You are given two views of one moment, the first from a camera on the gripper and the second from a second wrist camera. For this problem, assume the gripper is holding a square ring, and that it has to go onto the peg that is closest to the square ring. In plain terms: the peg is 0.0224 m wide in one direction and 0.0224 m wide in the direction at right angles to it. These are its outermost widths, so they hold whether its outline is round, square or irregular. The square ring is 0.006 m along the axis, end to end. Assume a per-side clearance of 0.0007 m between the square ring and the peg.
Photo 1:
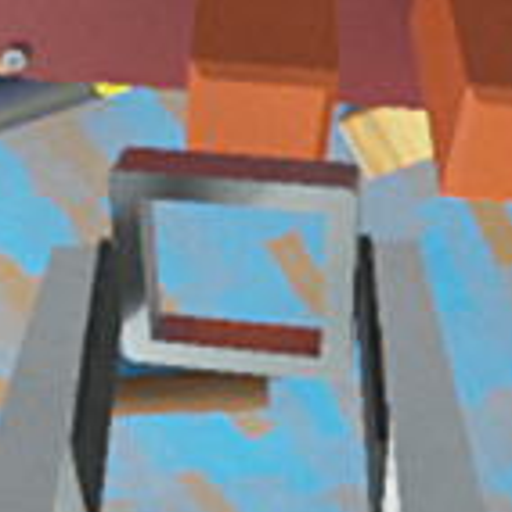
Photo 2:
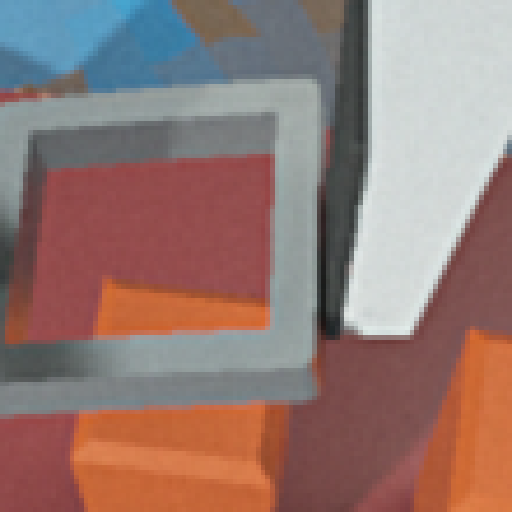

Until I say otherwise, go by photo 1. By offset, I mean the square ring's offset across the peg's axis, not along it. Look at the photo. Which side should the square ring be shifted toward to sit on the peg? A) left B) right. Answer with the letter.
B

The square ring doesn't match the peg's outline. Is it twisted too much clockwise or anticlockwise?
anticlockwise

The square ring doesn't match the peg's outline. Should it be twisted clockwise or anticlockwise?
clockwise

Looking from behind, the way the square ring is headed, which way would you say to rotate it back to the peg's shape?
Clockwise.

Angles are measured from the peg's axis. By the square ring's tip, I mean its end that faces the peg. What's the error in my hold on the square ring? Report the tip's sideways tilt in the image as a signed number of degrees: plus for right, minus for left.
9.5°

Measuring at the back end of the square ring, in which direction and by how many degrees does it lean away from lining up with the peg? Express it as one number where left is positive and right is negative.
+9.5°

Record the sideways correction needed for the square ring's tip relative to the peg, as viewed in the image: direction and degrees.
Left, 9.5°

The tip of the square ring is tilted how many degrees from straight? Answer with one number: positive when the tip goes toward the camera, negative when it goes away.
-6.3°

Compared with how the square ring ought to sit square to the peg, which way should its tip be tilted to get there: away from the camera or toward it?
Toward it

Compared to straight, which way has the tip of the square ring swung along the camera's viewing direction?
Away from the camera
